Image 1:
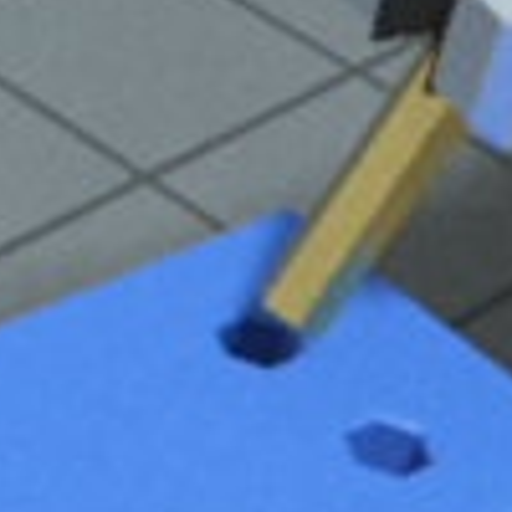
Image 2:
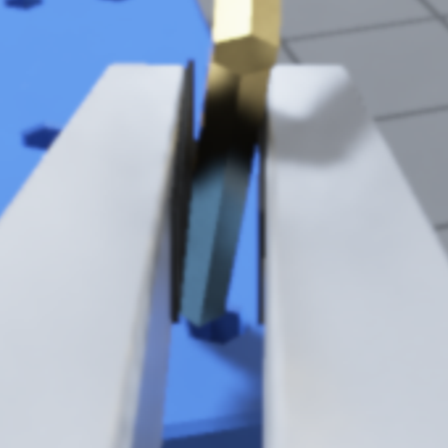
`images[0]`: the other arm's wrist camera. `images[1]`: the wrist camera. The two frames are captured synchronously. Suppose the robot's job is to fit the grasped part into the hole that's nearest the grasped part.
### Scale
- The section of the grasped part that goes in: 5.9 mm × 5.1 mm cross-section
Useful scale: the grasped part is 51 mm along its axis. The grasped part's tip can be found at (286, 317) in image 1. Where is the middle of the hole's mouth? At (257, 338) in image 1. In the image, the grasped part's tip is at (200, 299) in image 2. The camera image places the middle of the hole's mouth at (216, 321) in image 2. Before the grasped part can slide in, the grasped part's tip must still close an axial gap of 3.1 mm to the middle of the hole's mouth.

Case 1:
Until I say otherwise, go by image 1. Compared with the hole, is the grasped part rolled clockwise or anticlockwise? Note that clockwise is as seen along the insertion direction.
clockwise

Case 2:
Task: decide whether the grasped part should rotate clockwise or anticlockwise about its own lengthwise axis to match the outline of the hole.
anticlockwise

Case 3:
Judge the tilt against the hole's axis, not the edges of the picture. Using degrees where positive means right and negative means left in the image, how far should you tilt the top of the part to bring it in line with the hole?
-17°

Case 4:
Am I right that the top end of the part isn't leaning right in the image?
No
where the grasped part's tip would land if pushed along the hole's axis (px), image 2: (200, 326)
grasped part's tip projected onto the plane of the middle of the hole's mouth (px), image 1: (277, 349)
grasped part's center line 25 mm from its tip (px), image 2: (222, 170)
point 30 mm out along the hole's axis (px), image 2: (215, 52)

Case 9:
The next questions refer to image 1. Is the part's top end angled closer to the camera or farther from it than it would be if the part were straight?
It's angled farther from the camera.

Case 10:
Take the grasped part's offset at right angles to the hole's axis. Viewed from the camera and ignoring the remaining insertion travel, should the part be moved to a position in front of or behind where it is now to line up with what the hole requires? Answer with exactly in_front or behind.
behind
